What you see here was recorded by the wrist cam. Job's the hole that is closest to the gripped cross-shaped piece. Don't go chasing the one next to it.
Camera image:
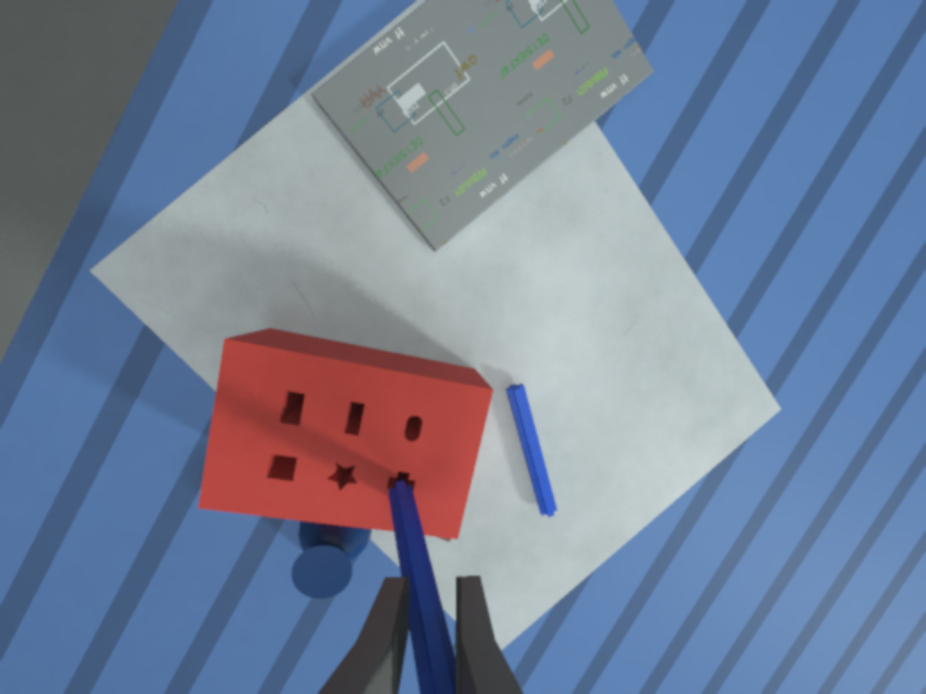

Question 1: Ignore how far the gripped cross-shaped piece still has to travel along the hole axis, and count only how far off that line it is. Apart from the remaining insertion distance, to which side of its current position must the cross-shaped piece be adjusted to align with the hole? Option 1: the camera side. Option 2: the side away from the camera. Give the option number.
1
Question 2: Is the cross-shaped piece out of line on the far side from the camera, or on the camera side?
On the far side from the camera, 2.1 mm.
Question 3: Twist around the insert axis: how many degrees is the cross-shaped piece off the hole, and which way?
12°, counterclockwise
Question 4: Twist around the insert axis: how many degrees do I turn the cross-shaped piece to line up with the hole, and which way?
12°, clockwise
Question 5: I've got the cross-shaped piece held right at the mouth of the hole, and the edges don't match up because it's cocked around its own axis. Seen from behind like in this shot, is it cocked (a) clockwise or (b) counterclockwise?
b
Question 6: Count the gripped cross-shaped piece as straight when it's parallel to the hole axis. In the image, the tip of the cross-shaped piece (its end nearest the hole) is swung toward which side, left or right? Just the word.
left
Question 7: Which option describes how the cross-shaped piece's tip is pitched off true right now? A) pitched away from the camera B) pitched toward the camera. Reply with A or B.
B
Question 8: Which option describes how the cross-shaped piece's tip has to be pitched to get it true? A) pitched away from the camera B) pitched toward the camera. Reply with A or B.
A
